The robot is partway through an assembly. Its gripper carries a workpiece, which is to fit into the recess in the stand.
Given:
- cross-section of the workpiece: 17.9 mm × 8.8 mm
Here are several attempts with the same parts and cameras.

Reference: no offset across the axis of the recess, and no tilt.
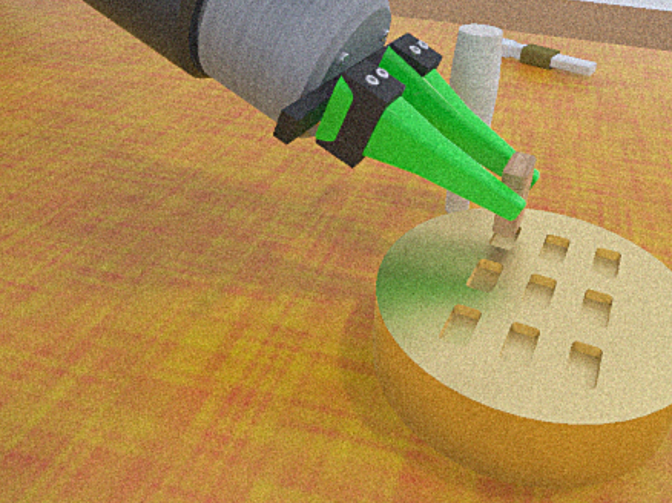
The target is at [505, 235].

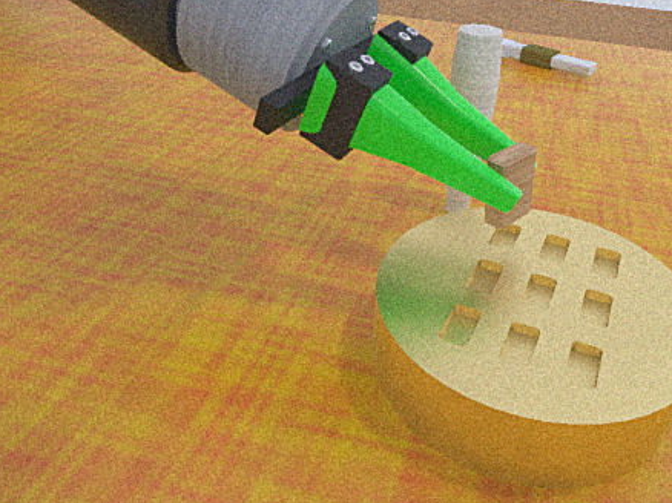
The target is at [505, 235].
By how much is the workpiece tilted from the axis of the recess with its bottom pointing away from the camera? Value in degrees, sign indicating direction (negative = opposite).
3
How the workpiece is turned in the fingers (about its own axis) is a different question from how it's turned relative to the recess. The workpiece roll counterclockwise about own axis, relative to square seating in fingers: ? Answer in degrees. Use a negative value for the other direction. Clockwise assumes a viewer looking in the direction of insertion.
-26
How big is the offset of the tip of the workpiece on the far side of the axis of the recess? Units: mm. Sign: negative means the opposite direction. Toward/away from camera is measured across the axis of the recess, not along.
-6.3
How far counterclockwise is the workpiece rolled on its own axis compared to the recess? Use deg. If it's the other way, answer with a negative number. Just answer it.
-26
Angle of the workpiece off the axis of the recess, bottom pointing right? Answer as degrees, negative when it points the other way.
6
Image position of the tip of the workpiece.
[507, 217]
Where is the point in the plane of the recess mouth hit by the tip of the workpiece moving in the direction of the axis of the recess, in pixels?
[502, 243]
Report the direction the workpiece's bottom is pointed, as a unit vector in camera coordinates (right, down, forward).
[0.05, 0.78, 0.62]

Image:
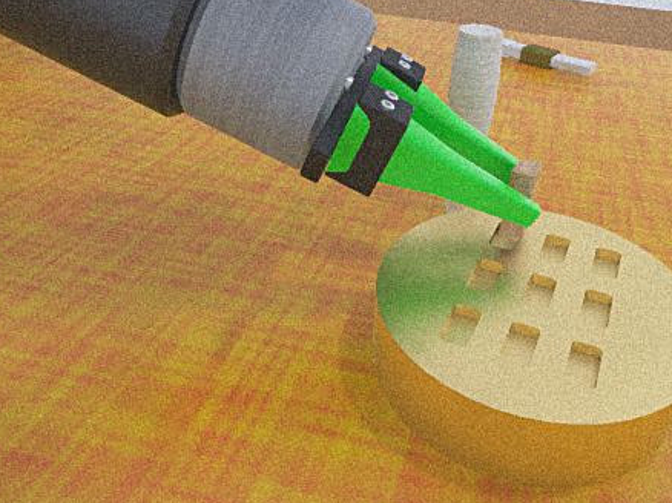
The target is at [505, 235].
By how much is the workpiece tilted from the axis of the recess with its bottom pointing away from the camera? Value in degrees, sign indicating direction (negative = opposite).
-10
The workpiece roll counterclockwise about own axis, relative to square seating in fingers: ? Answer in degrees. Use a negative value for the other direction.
-14
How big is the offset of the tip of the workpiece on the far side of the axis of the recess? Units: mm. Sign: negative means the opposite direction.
-0.2
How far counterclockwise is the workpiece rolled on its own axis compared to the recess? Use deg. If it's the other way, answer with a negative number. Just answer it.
1
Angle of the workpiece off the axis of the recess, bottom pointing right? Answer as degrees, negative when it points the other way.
-1
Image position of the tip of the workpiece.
[512, 232]
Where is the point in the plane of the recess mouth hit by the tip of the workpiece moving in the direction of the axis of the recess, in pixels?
[511, 236]
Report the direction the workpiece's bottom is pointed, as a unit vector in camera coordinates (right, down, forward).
[-0.12, 0.88, 0.47]

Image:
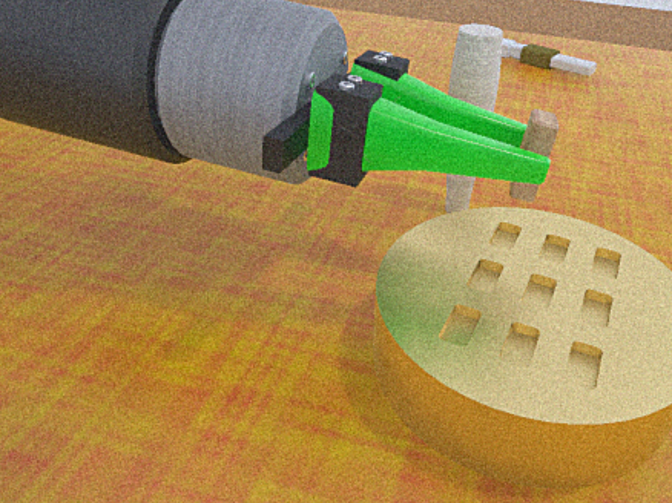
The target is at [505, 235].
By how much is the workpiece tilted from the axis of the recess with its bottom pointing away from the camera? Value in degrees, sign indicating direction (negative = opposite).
-8
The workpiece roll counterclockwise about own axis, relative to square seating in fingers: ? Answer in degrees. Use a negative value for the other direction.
2
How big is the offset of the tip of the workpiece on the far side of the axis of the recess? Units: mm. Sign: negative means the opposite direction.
-11.0
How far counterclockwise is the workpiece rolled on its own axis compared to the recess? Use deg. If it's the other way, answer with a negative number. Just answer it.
11
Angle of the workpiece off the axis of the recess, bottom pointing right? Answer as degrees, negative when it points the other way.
-6
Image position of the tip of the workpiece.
[521, 192]
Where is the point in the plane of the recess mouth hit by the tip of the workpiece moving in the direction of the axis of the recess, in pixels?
[508, 251]
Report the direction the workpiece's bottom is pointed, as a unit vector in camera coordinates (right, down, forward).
[-0.19, 0.84, 0.50]

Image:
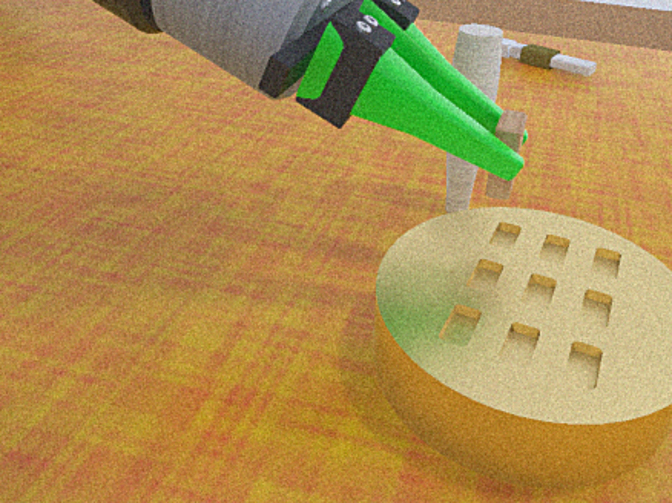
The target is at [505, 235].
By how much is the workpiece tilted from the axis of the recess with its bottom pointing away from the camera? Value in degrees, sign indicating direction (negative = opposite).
0
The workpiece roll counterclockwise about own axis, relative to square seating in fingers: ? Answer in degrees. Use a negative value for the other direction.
-4
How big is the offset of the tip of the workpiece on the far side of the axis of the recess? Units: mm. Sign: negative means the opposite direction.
-1.5
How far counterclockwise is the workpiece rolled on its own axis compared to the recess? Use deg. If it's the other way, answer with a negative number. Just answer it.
6
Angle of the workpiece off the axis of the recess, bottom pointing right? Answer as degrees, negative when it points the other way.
0
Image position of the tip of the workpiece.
[499, 188]
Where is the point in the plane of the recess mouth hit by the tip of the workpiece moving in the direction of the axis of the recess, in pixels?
[491, 234]
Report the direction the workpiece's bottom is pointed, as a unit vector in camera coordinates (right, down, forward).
[-0.06, 0.80, 0.60]

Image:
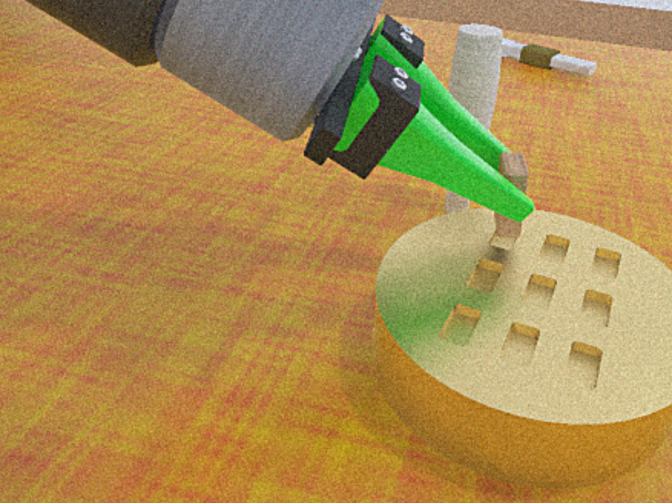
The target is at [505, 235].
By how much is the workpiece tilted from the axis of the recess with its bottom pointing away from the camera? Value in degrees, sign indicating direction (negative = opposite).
-1
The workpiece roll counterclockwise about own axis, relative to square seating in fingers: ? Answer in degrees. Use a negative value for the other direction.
0
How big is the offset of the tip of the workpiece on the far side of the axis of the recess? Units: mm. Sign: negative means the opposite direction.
-2.6
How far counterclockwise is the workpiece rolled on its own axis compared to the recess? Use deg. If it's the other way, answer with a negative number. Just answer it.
20
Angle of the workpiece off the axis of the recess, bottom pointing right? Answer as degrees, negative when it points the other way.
4
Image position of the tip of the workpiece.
[506, 226]
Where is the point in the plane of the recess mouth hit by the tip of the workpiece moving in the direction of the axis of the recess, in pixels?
[504, 238]
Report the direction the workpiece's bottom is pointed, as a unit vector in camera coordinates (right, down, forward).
[0.00, 0.81, 0.58]

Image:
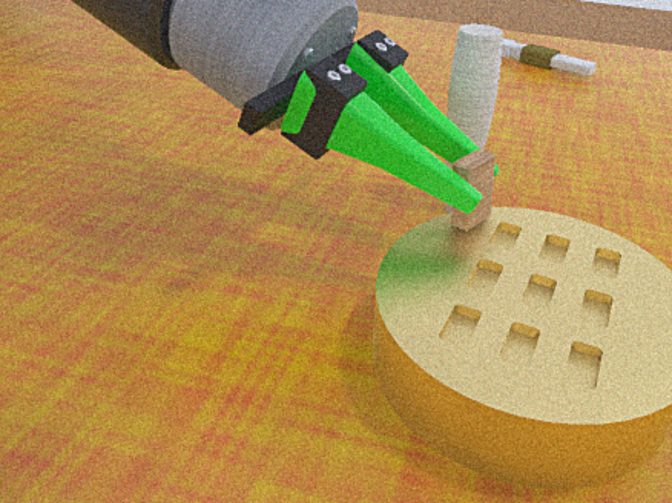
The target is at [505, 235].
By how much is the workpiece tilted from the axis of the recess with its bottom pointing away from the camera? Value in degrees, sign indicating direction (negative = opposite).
-3
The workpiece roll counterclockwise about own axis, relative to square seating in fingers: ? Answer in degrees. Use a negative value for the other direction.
-17
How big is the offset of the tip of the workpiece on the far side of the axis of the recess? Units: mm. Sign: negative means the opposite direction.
5.6
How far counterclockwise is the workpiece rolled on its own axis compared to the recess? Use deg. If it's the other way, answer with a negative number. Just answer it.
-17
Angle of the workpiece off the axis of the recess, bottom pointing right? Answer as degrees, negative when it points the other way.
6
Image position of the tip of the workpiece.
[471, 220]
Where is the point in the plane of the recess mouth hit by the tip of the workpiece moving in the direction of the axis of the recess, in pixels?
[471, 221]
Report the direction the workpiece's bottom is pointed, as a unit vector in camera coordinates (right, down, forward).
[0.02, 0.84, 0.54]
